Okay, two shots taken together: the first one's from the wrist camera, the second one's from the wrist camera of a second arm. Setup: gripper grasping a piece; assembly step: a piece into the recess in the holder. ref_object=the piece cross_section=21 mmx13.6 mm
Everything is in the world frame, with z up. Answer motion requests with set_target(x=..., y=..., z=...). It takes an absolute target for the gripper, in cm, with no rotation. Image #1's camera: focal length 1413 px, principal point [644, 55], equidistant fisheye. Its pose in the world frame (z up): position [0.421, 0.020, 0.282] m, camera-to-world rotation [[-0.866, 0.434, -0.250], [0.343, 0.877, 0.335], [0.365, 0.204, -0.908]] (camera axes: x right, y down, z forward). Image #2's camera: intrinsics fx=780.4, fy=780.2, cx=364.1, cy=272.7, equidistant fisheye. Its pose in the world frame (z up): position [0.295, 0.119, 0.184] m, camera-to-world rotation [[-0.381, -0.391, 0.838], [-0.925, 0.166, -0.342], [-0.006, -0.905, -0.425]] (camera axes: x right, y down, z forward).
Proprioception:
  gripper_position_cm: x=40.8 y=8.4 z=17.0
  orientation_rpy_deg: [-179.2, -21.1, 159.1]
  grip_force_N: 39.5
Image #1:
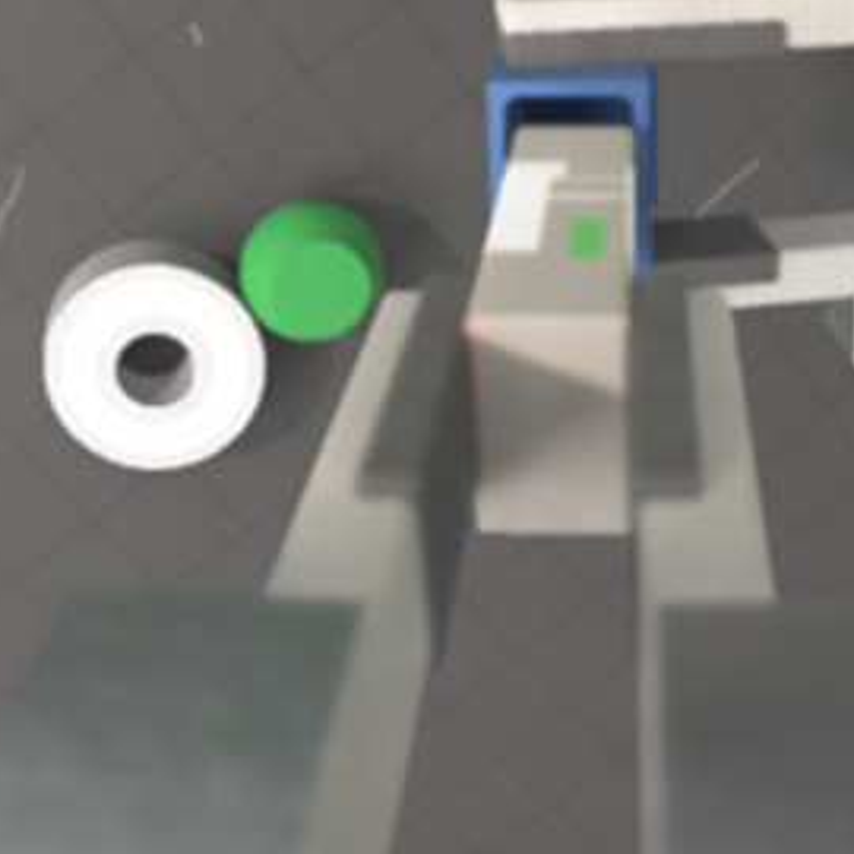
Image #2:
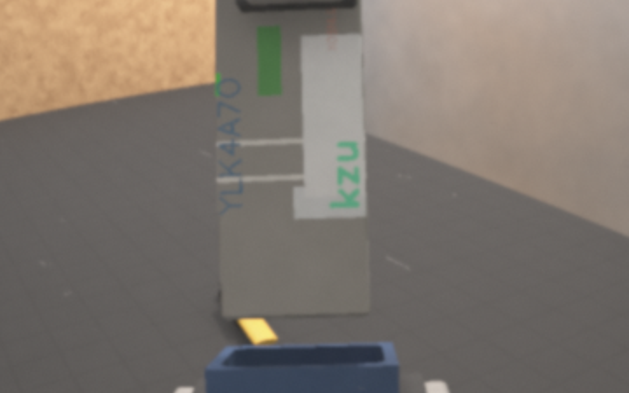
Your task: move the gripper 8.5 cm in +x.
set_target(x=49.3, y=8.4, z=17.0)
